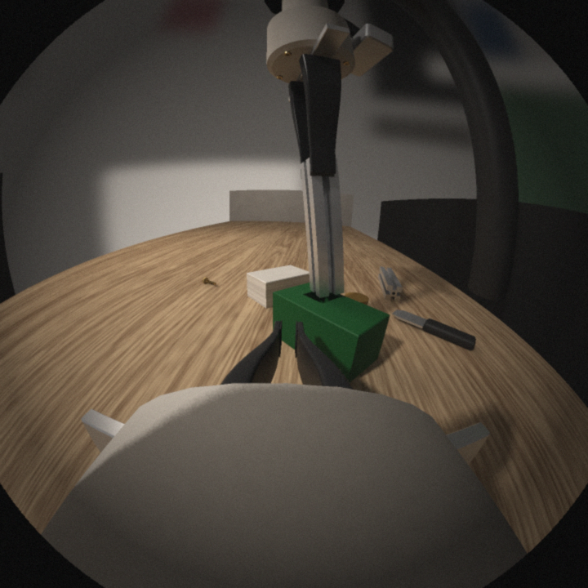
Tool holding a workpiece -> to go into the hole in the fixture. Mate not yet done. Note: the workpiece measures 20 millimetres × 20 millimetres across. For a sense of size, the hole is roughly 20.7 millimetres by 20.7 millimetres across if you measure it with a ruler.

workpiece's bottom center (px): (326, 291)
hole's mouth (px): (321, 295)
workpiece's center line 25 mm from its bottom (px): (325, 259)
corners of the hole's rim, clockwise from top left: (302, 294), (320, 288), (340, 296), (322, 303)
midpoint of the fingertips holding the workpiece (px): (317, 178)
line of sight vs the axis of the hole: 68°
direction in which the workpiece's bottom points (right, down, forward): [0.09, 0.93, 0.35]
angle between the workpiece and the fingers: 3°
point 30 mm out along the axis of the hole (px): (325, 257)
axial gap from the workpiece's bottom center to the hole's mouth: 2 mm
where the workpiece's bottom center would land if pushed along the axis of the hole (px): (326, 293)
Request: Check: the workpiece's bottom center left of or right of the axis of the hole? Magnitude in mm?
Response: 4 mm right
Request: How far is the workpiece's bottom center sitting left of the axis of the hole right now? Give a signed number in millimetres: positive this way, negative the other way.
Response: -4
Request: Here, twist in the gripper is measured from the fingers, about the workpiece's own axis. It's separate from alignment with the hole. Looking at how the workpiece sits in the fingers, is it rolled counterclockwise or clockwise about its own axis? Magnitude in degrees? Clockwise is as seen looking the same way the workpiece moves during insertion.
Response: 4° counterclockwise
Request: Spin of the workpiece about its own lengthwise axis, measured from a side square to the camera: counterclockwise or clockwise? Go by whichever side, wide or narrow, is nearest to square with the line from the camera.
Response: counterclockwise
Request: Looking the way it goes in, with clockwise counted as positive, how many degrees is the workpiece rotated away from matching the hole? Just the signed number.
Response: +25
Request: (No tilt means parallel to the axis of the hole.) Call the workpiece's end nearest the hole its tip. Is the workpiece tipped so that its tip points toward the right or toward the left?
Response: Its tip points toward the right.
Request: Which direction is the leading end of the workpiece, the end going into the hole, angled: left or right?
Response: right
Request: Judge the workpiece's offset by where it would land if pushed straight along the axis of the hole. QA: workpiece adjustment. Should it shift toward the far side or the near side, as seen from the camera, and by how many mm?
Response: Near side, 5 mm
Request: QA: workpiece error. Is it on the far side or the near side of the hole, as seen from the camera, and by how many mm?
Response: Far side, 5 mm
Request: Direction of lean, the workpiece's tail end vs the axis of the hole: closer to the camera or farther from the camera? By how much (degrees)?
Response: 1° farther
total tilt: 8°
